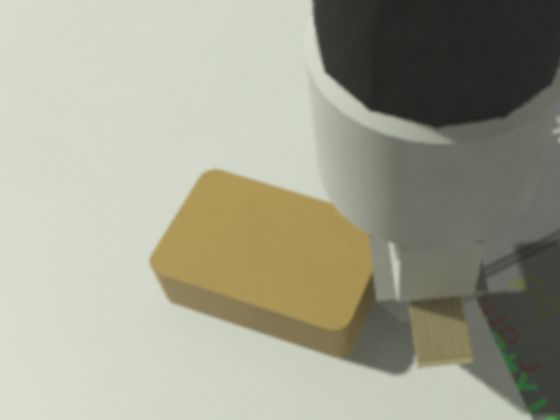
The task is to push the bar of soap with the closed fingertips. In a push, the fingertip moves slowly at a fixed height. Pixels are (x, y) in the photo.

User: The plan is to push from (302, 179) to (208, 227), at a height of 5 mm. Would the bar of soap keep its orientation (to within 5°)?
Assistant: No.
